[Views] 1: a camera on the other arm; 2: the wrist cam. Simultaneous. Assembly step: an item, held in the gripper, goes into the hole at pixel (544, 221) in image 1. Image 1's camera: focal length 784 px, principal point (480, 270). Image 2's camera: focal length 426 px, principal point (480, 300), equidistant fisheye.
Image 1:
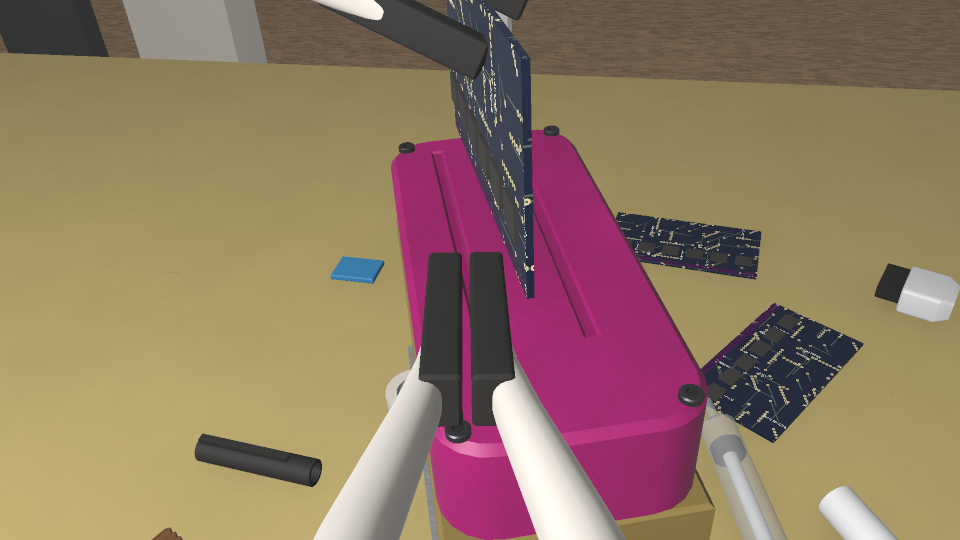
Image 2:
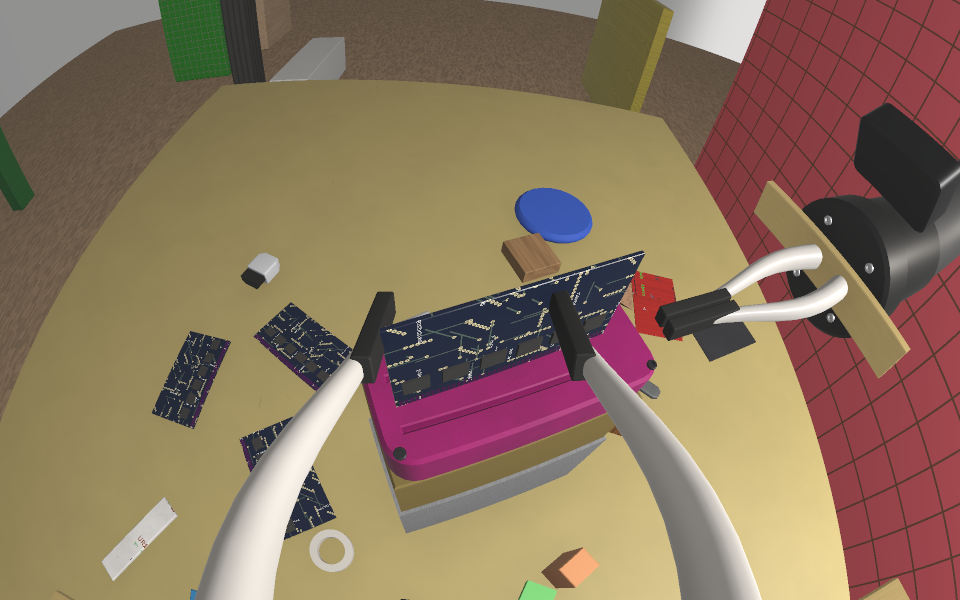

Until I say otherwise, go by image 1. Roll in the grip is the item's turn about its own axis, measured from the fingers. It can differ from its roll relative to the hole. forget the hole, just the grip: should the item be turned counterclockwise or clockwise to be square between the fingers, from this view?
clockwise
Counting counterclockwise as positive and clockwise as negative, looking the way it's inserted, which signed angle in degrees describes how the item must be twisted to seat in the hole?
-2°
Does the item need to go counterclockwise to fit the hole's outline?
No
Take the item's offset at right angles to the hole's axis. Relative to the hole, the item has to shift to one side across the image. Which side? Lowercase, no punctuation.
right
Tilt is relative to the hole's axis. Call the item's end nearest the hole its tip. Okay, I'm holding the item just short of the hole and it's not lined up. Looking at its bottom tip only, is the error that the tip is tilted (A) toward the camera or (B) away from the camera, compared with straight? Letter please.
A
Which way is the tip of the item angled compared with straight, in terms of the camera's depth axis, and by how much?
Toward the camera, 2°
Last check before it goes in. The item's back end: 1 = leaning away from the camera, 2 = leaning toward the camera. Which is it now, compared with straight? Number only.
1
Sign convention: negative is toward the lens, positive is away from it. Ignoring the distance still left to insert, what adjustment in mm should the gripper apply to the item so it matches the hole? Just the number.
2.2
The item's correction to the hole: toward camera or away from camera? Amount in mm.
Away from camera, 2.2 mm.
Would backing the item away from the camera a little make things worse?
No
